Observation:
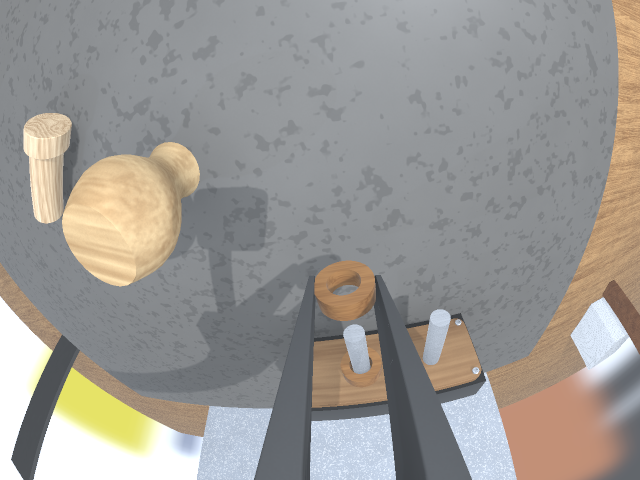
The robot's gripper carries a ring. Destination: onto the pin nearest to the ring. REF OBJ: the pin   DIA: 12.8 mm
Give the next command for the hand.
It's lined up and straight, so push it straight on.
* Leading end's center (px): x=347, y=297
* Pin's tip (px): x=353, y=333
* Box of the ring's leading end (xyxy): [318, 276, 376, 321]
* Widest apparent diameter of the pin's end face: 22 px
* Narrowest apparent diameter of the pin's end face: 18 px
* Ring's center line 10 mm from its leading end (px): x=343, y=283
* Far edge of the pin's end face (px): x=352, y=324
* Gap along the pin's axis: 33.8 mm
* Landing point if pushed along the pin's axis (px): x=355, y=332
